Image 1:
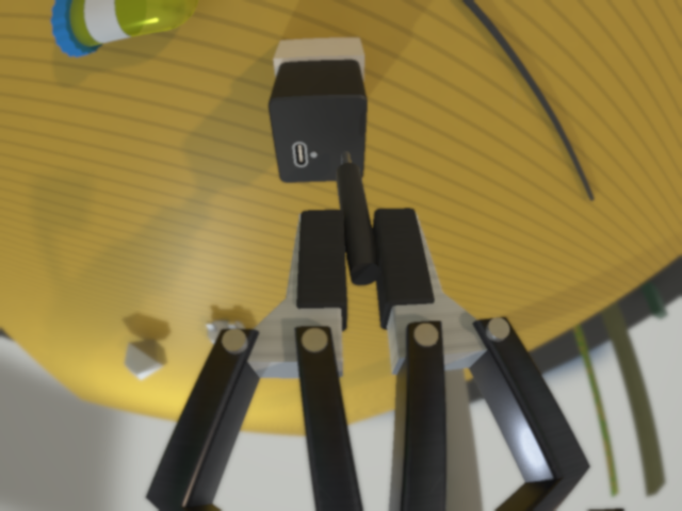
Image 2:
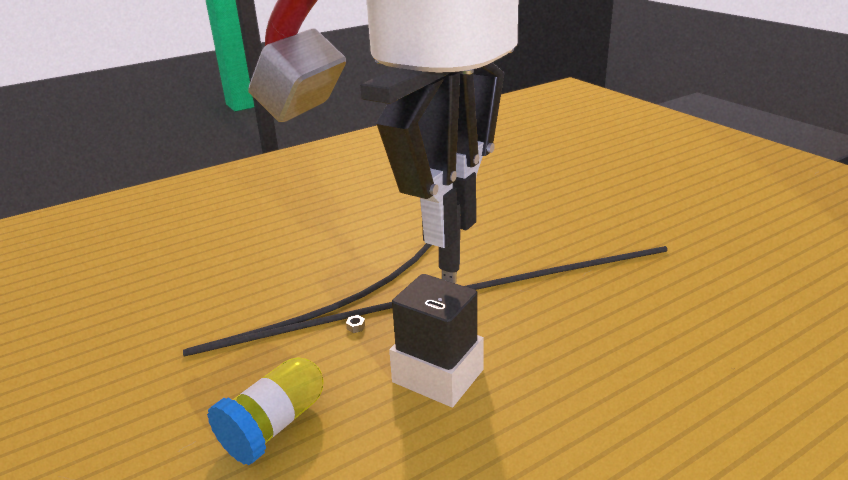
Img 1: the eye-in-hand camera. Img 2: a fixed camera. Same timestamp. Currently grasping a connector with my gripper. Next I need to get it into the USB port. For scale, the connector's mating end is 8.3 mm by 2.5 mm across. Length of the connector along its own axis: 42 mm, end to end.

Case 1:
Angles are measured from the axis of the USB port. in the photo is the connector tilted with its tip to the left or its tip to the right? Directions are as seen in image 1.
left
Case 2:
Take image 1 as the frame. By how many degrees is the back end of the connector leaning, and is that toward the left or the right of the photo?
3.5°, toward the right.
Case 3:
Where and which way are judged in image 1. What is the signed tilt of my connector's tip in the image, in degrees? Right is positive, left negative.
-3.5°
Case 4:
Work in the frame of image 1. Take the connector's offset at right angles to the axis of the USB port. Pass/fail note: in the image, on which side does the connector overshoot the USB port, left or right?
Right
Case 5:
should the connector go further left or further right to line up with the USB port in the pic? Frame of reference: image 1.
further left
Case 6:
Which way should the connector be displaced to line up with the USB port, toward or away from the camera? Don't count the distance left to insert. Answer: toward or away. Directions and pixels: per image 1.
away
